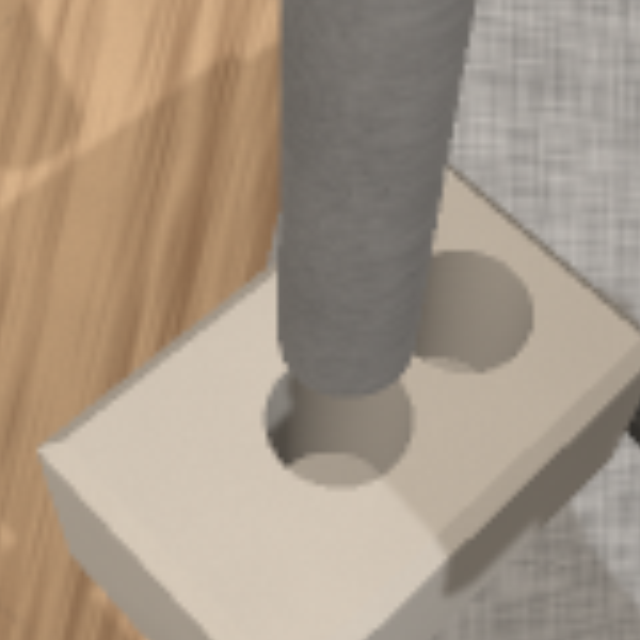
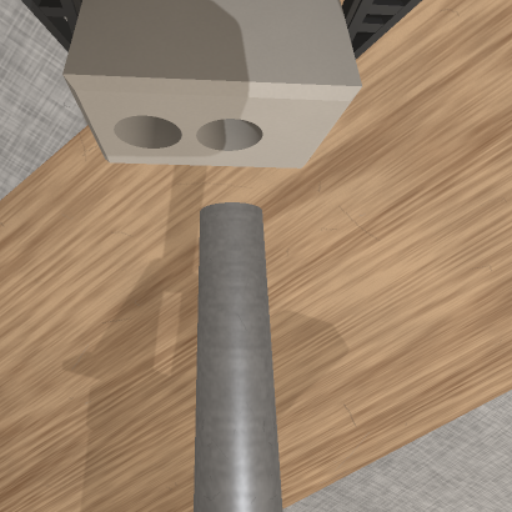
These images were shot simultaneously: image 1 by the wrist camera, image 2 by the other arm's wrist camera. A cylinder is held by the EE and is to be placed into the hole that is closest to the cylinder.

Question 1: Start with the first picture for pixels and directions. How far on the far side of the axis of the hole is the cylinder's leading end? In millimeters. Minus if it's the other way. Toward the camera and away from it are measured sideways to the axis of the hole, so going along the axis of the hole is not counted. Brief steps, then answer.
The first picture: tip at (347, 335), hole at (339, 417)
The second picture: tip at (231, 212), hole at (229, 136)
Let g be the gap along the axis, d the offset away from the first picture's camera, and s the offset to the right in the first picture
s ≈ 0.0 mm
In the first picture it looks 8.5 mm out along the axis: 0.42 g + 0.91 d = 8.5
In the second picture it looks 17.6 mm out along the axis: 0.88 g + 0.27 d - 0.4 s = 17.6
Solving: g = 20.0 mm, d = 0.1 mm
Answer: 0.1
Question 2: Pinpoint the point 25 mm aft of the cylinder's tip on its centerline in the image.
(359, 203)
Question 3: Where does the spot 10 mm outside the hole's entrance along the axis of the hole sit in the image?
(343, 378)
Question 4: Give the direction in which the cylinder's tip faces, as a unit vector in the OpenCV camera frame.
[-0.08, 0.55, 0.83]
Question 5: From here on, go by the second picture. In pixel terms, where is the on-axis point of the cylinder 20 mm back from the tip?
(233, 308)
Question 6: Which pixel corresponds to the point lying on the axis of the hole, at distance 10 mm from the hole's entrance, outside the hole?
(230, 171)
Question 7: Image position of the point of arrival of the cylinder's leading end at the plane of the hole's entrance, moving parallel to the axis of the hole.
(229, 136)
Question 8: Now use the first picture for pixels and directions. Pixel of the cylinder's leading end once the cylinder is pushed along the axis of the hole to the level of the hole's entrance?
(339, 417)
